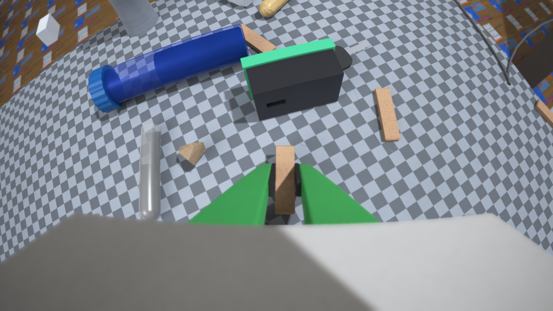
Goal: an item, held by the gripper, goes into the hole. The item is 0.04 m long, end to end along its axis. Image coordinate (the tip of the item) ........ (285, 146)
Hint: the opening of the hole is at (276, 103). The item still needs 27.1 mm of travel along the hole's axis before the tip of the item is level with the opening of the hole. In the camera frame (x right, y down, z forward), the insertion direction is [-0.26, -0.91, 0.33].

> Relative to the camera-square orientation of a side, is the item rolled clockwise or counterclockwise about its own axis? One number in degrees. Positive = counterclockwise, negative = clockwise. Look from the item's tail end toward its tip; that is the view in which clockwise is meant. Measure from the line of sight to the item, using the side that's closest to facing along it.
0.3

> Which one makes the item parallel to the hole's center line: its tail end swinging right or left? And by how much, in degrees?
Right, 15.1 degrees

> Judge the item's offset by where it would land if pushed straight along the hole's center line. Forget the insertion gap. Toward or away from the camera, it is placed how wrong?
Too far away from the camera

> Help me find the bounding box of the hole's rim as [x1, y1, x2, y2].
[266, 98, 286, 108]

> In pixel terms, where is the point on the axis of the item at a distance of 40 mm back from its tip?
(285, 213)

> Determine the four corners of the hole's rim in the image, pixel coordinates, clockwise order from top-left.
(266, 103), (285, 98), (286, 103), (267, 108)

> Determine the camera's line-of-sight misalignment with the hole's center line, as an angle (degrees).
60.8 degrees

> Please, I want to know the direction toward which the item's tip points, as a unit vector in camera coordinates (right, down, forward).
[0.00, -0.95, 0.32]

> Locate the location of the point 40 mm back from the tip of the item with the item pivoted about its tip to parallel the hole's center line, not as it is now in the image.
(303, 210)

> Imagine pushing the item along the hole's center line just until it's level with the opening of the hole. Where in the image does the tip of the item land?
(273, 108)
